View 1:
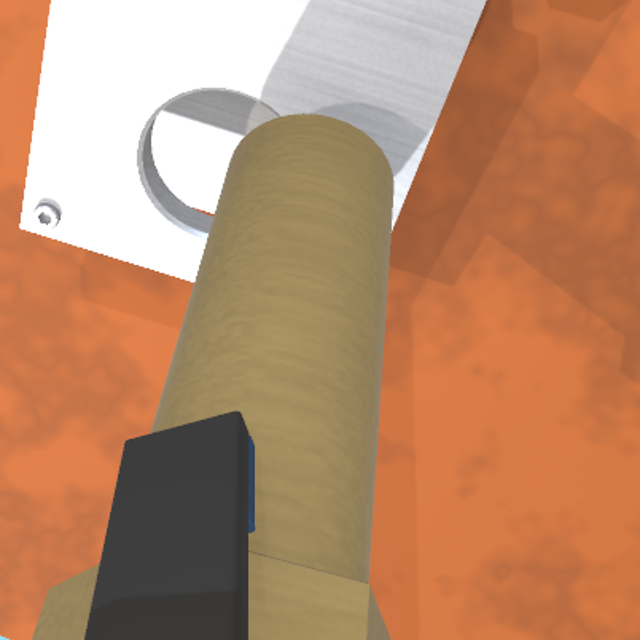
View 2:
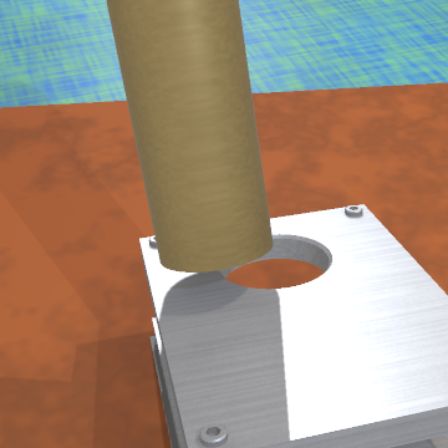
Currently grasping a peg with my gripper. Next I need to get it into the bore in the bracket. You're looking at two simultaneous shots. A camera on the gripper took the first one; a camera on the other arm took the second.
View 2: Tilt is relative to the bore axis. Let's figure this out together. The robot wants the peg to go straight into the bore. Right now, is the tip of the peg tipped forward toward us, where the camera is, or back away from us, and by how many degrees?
Forward toward us, 8 degrees.
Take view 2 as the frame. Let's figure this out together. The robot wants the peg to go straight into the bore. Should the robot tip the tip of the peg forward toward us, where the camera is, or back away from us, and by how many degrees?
Back away from us, 8 degrees.
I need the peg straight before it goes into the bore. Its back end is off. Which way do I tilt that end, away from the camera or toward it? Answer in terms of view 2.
Toward the camera.
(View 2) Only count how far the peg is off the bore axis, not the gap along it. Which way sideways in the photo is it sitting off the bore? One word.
left
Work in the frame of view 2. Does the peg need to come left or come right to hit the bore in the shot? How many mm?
Right, 15.7 mm
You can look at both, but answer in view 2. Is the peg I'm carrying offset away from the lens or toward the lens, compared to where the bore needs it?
It's offset toward the lens.
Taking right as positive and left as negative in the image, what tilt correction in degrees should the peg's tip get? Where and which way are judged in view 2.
-4°
